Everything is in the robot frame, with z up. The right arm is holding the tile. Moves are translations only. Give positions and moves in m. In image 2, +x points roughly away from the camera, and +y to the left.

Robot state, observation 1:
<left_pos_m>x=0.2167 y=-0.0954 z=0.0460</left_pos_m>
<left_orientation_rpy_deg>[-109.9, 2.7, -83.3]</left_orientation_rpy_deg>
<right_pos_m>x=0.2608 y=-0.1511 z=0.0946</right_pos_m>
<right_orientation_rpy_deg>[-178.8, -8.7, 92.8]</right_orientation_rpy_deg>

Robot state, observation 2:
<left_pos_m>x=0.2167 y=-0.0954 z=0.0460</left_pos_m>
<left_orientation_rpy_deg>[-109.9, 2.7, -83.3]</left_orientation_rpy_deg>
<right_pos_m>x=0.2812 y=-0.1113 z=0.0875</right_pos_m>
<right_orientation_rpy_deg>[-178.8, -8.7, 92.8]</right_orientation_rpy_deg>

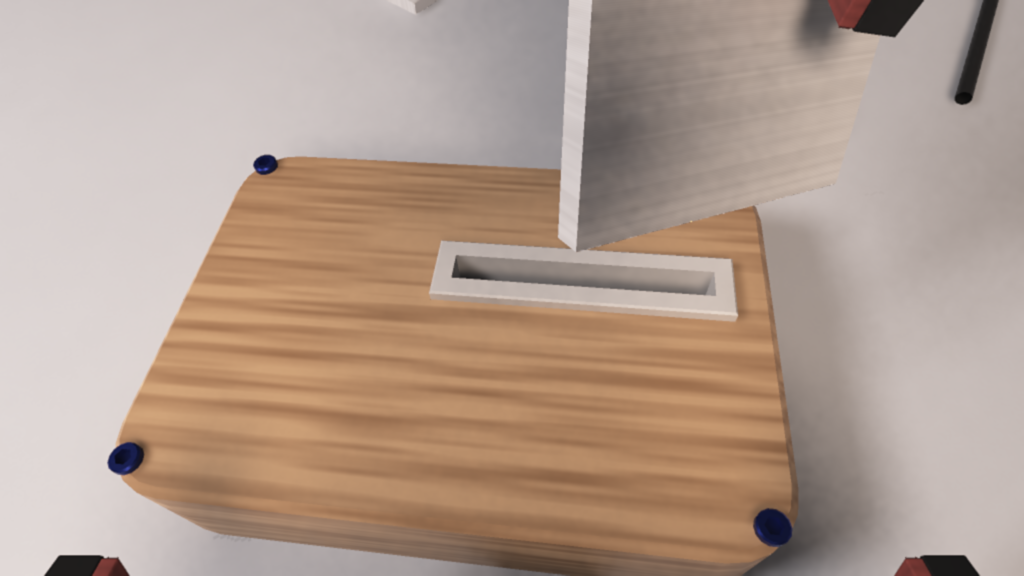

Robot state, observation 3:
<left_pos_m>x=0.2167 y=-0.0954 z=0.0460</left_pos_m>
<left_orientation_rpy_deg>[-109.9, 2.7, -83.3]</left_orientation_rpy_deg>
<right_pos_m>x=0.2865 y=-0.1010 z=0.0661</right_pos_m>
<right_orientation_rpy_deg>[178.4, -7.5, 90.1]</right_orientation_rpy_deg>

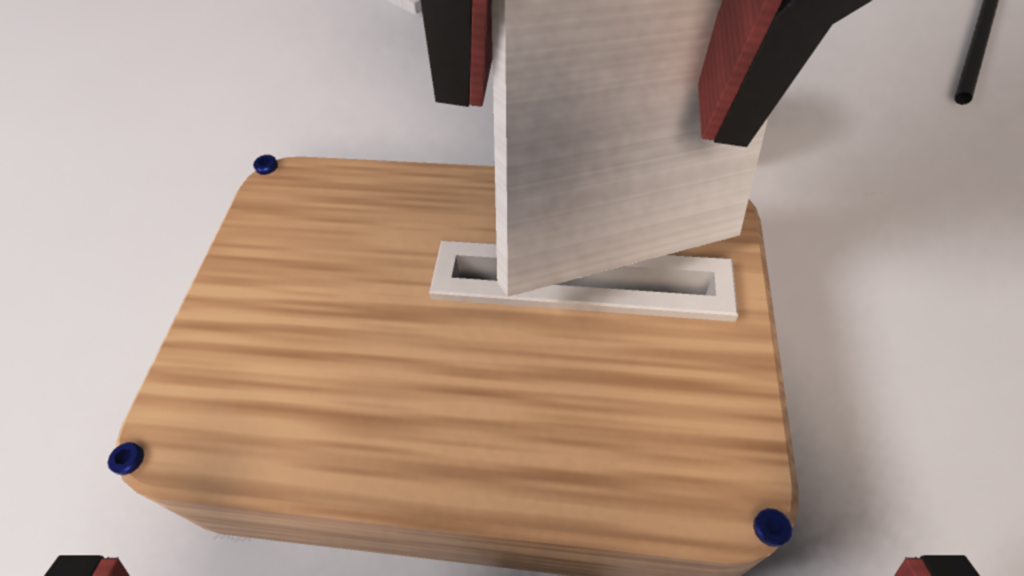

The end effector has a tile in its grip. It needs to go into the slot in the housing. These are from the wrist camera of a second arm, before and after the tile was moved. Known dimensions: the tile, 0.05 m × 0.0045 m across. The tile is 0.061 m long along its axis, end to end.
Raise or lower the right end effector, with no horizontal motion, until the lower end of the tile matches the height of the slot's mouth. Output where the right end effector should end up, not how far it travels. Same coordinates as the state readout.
x=0.2865 y=-0.1010 z=0.0601
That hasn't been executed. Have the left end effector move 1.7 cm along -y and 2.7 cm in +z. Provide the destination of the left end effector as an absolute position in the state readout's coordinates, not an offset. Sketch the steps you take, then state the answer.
Now at x=0.2167 y=-0.0954 z=0.0460
Move by x=0.0000 y=-0.0170 z=0.0270
x: 0.2167 + 0.0000 = 0.2167
y: -0.0954 - 0.0170 = -0.1124
z: 0.0460 + 0.0270 = 0.0730
Answer: x=0.2167 y=-0.1124 z=0.0730
